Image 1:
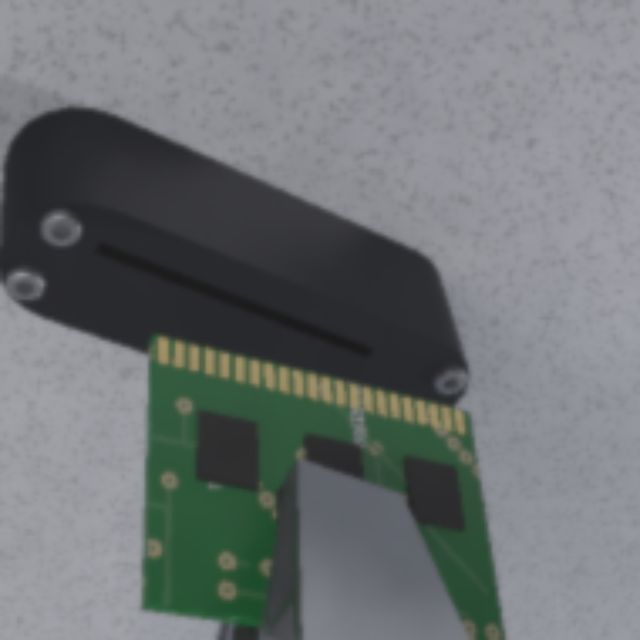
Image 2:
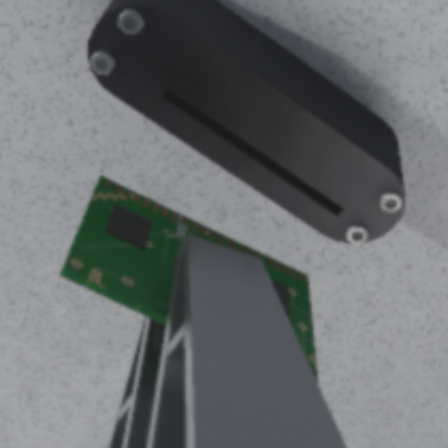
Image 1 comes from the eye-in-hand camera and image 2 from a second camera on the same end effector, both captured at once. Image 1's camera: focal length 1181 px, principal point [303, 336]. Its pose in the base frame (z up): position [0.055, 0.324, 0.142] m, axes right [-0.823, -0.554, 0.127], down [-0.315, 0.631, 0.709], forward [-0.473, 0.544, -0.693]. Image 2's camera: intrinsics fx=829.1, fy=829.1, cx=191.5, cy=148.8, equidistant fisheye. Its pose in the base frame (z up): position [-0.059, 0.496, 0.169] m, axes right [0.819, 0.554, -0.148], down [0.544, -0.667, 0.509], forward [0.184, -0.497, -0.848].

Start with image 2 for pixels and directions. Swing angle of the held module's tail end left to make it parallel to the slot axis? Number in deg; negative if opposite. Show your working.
Leading end at [204, 229]
10 mm back along its center line: [201, 255]
If it were straight, that would be at [197, 261]
The difference has a component of 3.1 px right
At about 5.49 px/mm, that's 3.1 / 5.49 = 0.6 mm
Its tail end leans asin(0.6 / 10) = 3° that way, so its leading end points left
So: 3

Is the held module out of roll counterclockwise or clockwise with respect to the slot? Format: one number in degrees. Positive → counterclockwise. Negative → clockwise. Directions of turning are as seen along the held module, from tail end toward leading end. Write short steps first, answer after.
Across its leading end, its midline runs from [100, 178] to [304, 276]
Matched to the slot, that would run from [108, 165] to [295, 288]
So it's rolled about 8° counterclockwise
So: 8

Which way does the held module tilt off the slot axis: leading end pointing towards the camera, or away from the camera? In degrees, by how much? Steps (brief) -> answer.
Leading end at [204, 229]
10 mm back along its center line: [201, 255]
If it were straight, that would be at [197, 261]
The difference has a component of 6.4 px towards the camera
At about 4.25 px/mm, that's 6.4 / 4.25 = 1.5 mm
Its tail end leans asin(1.5 / 10) = 9° that way, so its leading end points away from the camera
So: Away, 9 degrees

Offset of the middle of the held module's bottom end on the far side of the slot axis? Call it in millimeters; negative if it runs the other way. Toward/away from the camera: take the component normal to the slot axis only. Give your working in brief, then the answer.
Image 2: leading end at [204, 229], slot at [256, 155]
Image 1: leading end at [318, 377], slot at [243, 305]
Let g be the gap along the axis, d the offset away from image 2's camera, and s the offset to the right in image 2
s ≈ -7.2 mm
In image 2 it looks 15.5 mm out along the axis: 0.52 g + 0.85 d + 0.03 s = 15.5
In image 1 it looks 10.4 mm out along the axis: 0.7 g - 0.7 d - 0.14 s = 10.4
Solving: g = 19.8 mm, d = 6.4 mm
So: 6.4
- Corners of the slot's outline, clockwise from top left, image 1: [101, 244], [375, 350], [367, 359], [94, 254]
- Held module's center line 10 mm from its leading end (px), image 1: [323, 445]
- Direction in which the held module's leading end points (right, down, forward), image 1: [-0.05, -0.81, 0.59]
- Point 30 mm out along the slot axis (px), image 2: [242, 242]
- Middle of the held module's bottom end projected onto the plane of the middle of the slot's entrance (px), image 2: [217, 173]
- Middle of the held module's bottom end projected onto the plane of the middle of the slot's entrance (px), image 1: [299, 273]

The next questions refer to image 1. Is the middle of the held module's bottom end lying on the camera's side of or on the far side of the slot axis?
Camera's side

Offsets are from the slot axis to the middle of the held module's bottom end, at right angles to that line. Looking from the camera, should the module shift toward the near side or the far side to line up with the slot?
Far side

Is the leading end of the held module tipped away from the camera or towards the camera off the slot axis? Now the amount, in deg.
Towards, 8 degrees

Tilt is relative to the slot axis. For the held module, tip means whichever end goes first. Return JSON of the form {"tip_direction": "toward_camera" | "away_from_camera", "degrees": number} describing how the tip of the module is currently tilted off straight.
{"tip_direction": "toward_camera", "degrees": 8}
